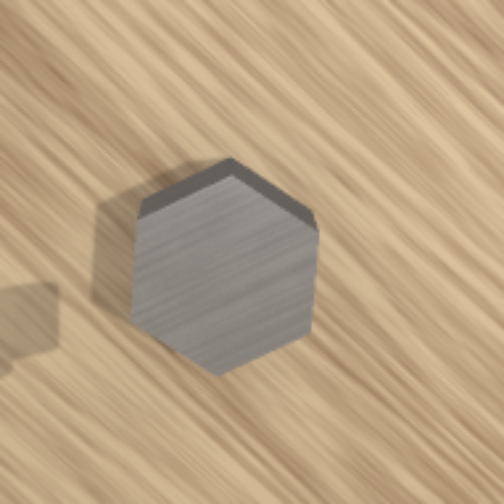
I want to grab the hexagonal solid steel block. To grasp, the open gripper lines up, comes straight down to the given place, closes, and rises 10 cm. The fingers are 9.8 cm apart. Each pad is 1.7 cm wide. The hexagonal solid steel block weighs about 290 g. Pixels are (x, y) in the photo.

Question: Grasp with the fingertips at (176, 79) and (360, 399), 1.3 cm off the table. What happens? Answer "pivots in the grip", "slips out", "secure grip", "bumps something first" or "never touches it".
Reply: secure grip
